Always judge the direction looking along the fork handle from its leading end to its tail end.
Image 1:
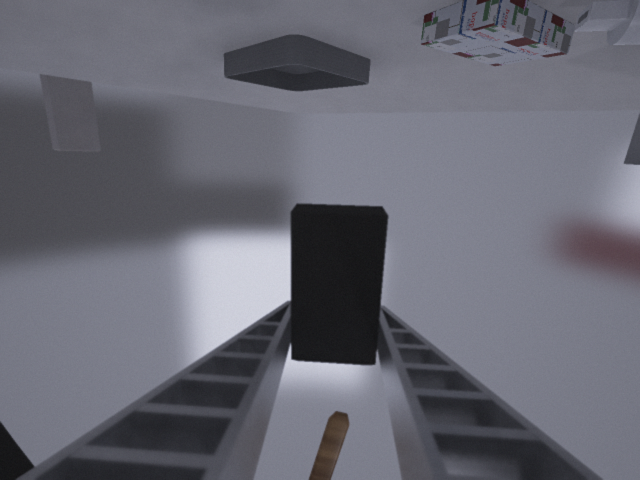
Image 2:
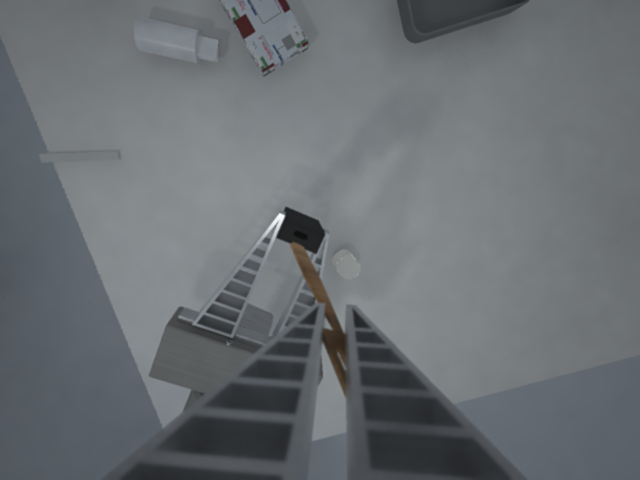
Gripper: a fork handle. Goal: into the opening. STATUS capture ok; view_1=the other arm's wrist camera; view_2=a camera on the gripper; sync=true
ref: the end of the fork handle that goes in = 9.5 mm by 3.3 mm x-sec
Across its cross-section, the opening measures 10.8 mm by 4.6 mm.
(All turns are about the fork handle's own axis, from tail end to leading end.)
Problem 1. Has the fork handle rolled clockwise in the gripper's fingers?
no
